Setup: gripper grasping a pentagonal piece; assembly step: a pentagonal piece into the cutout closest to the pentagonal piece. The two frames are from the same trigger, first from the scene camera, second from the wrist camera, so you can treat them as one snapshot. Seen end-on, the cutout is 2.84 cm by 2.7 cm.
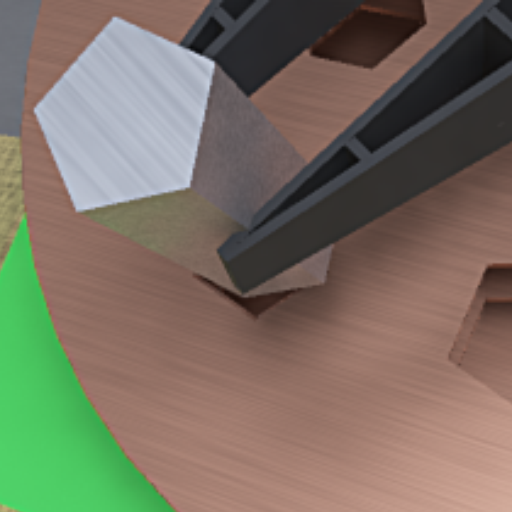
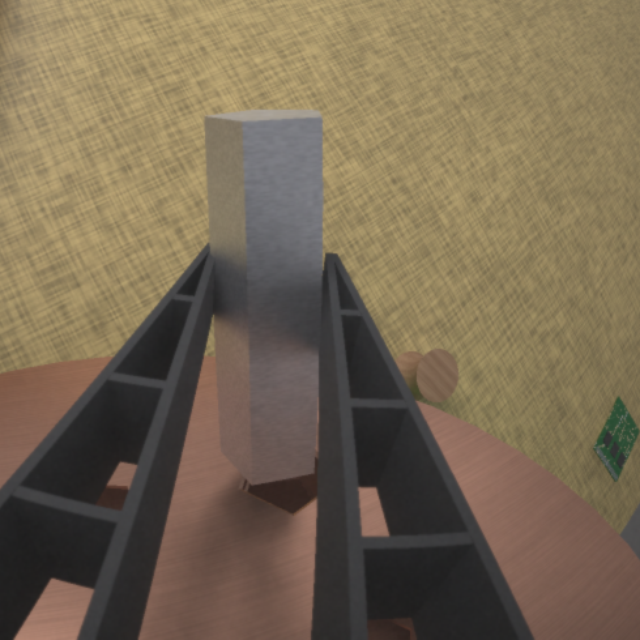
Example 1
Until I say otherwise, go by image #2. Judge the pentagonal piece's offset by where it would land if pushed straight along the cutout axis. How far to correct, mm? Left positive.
-5.5 mm

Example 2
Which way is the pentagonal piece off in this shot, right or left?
It's off to the left.

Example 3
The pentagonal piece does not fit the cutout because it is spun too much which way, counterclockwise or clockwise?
clockwise

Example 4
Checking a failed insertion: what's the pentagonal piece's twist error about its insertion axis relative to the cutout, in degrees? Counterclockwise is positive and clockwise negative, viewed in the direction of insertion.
-28°

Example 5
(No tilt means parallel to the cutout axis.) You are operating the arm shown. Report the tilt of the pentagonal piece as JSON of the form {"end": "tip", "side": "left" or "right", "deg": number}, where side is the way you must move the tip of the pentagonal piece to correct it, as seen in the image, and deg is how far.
{"end": "tip", "side": "left", "deg": 7}

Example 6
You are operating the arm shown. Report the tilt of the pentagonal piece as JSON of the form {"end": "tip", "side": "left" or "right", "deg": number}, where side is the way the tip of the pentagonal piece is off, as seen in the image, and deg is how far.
{"end": "tip", "side": "right", "deg": 7}

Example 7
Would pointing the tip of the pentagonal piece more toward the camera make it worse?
Yes

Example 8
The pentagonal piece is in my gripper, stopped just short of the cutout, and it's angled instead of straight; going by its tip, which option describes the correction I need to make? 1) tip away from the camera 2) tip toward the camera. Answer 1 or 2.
1

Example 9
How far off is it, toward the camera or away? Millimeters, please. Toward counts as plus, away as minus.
+3.6 mm

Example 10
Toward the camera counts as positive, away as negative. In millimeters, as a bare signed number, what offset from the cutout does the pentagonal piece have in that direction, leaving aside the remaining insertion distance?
3.6

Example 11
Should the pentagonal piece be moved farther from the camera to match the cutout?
Yes
